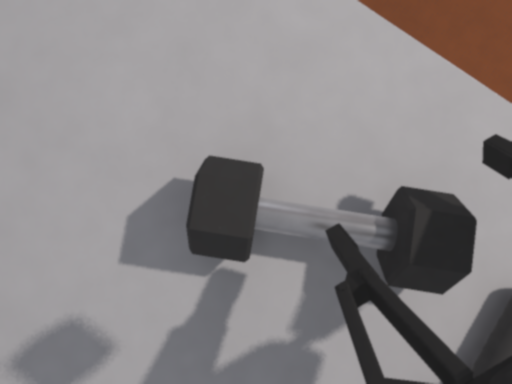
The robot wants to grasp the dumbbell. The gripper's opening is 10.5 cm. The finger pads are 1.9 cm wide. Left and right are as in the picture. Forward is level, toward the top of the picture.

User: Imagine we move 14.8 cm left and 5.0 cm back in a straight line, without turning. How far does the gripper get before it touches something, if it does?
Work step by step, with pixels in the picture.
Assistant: Path of the gripper's tip: [412, 191] to [181, 270]
Height above the table: 7.2 cm to 7.2 cm
Nothing is in the way.
Answer: All the way
